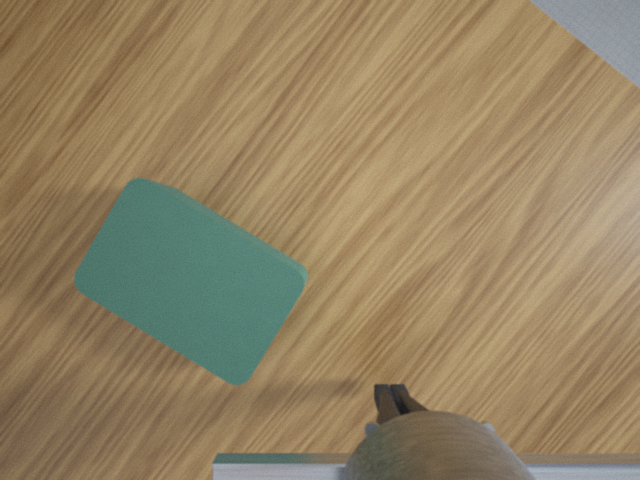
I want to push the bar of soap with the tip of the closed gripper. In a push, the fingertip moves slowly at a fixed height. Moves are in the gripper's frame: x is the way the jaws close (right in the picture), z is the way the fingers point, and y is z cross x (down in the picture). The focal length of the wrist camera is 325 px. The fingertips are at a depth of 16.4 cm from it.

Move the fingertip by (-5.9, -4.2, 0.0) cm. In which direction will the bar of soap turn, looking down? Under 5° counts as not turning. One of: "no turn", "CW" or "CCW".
no turn
